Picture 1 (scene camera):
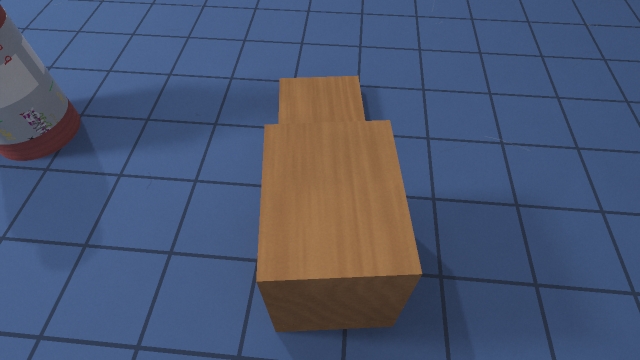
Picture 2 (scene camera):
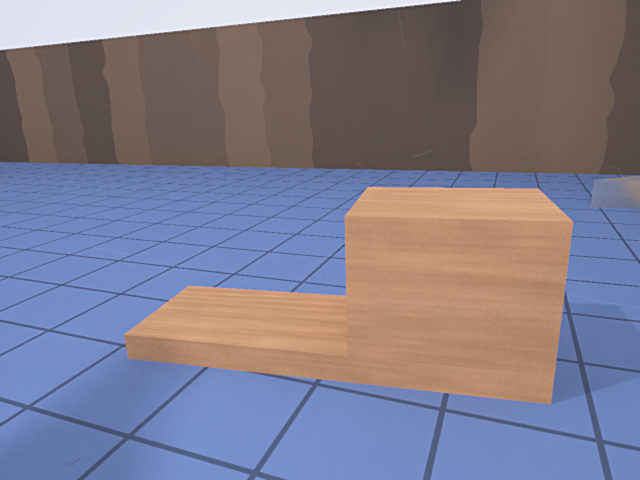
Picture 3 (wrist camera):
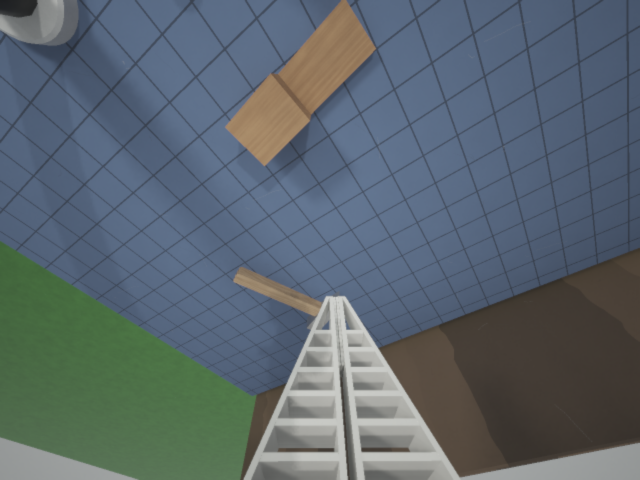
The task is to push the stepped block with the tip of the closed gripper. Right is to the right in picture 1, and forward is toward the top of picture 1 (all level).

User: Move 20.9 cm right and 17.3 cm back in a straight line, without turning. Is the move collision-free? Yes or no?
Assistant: Yes
